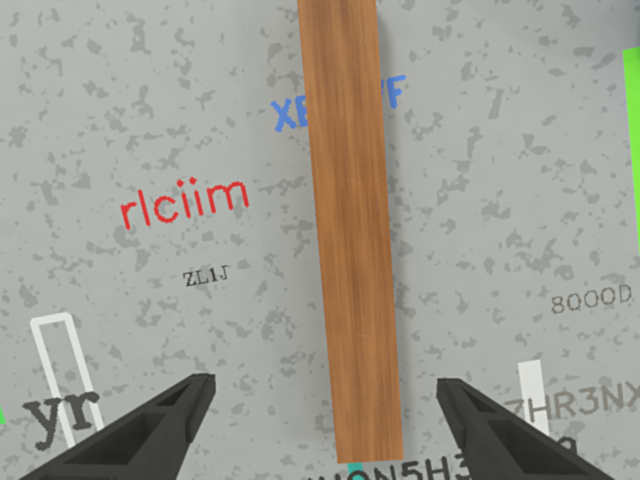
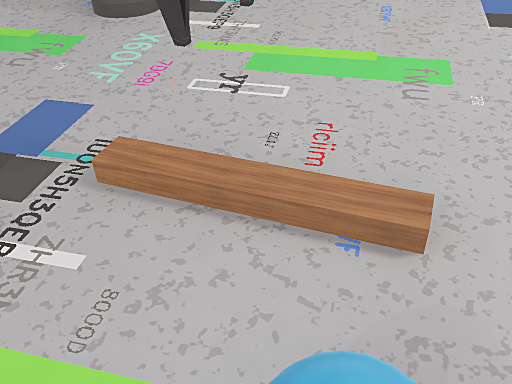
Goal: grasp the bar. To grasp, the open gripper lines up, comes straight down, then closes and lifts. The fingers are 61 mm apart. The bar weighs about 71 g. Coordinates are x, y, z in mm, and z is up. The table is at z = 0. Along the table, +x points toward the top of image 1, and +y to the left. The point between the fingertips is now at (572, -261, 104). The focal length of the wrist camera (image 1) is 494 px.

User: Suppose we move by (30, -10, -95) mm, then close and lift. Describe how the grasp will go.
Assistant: It's held firmly, and lifts cleanly.

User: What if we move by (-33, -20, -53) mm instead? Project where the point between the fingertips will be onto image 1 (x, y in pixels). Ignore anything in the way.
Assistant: (377, 400)

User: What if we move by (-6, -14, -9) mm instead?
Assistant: (372, 391)

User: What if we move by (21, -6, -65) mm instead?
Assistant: (341, 258)

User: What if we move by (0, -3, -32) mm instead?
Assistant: (335, 341)

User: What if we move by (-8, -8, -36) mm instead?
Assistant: (347, 358)

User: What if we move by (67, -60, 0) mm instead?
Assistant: (566, 137)

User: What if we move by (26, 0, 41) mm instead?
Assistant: (324, 356)
